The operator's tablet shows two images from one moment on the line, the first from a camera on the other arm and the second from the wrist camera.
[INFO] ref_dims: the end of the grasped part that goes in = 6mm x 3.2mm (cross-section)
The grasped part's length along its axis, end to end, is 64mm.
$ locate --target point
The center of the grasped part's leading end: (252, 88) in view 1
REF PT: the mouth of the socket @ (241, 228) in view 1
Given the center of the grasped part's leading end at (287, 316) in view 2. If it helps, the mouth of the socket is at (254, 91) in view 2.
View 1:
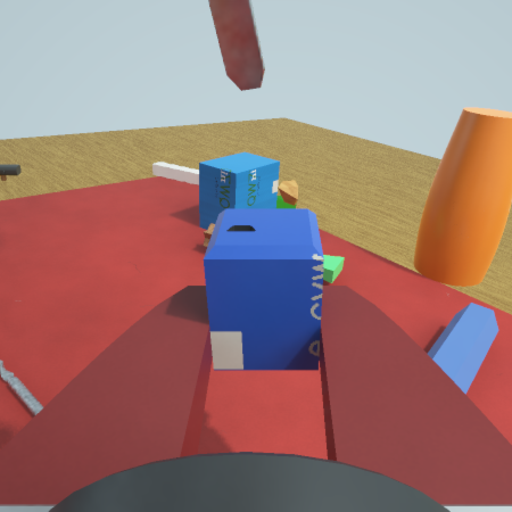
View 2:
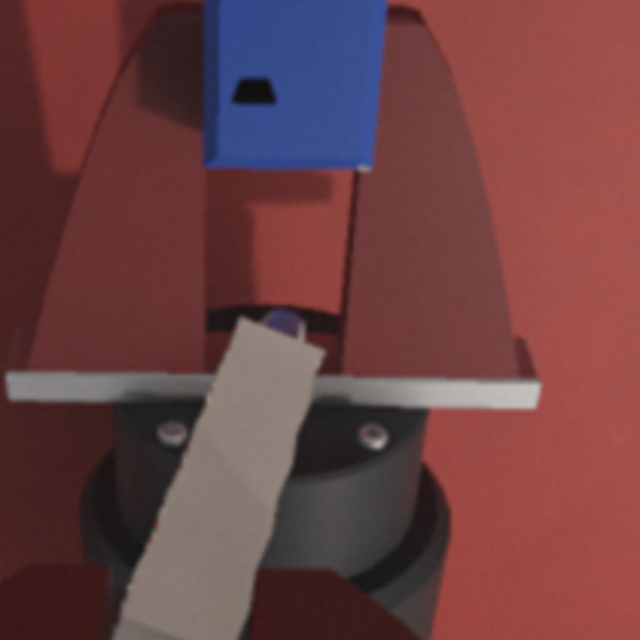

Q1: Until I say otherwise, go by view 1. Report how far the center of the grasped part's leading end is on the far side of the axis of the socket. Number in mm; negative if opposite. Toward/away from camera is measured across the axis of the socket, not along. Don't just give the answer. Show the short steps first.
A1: View 1: tip at (252, 88), socket at (241, 228)
View 2: tip at (287, 316), socket at (254, 91)
Let g be the gap along the axis, d the offset away from view 1's camera, and s the offset to the right in view 1
s ≈ 2.9 mm
In view 1 it looks 20.6 mm out along the axis: 0.93 g + 0.38 d - 0.01 s = 20.6
In view 2 it looks 26.1 mm out along the axis: 0.25 g - 0.97 d = 26.1
Solving: g = 30.0 mm, d = -19.2 mm
So: -19.2
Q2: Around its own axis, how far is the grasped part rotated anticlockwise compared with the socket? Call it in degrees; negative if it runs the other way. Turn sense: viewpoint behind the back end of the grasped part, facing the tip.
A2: -18
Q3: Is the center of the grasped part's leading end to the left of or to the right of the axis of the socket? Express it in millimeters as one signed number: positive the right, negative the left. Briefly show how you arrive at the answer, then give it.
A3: Tip at (252, 88), socket at (241, 228)
Gap along the axis ≈ 30.0 mm
Pushed straight in, it lands at (257, 268)
Its miss has a component of 14.5 px to the right
Scale that way ≈ 5.04 px/mm
Offset = 14.5 / 5.04 = 2.9 mm
So: +2.9
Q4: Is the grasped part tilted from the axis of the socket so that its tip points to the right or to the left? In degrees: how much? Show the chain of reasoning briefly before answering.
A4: Tip at (252, 88)
10 mm back along its center line: (235, 10)
If it were straight, that would be at (250, 9)
The difference has a component of 14.9 px to the left
At about 7.33 px/mm, that's 14.9 / 7.33 = 2.0 mm
Its back end leans asin(2.0 / 10) = 12° that way, so its tip points to the right
So: 12° right
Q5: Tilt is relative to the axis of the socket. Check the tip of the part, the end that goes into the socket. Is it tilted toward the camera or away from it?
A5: Away from it
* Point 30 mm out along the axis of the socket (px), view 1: (234, 76)
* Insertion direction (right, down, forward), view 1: [0.00, 0.87, 0.49]
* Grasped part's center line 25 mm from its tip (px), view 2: (248, 424)
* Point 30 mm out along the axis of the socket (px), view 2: (257, 161)
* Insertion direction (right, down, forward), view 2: [0.02, -0.60, 0.80]
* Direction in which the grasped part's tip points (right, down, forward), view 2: [0.22, -0.64, 0.73]
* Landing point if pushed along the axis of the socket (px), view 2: (280, 229)
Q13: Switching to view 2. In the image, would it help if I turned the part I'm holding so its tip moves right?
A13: No
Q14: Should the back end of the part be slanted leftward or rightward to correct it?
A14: It should be slanted rightward.
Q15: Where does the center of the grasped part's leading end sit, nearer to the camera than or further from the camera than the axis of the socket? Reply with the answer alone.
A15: Further
